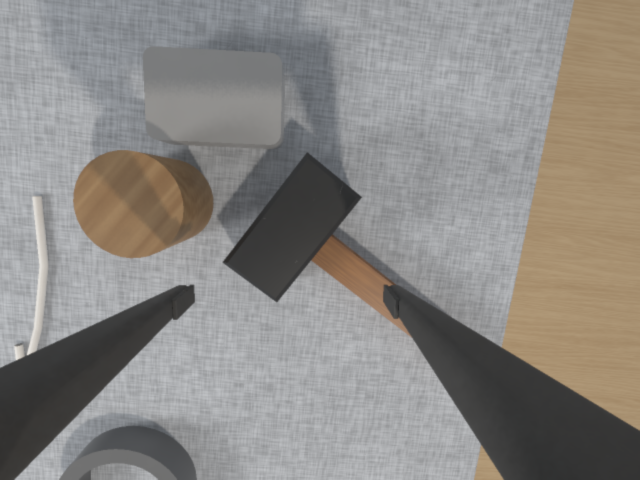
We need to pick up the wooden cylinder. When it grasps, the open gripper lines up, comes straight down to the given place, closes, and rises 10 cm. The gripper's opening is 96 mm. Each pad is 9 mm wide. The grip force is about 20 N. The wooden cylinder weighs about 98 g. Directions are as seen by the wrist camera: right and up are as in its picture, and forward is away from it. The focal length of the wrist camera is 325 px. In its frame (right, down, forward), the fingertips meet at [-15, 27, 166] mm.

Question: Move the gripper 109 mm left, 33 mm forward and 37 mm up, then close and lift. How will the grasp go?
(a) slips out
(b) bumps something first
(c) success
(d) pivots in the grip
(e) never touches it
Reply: c
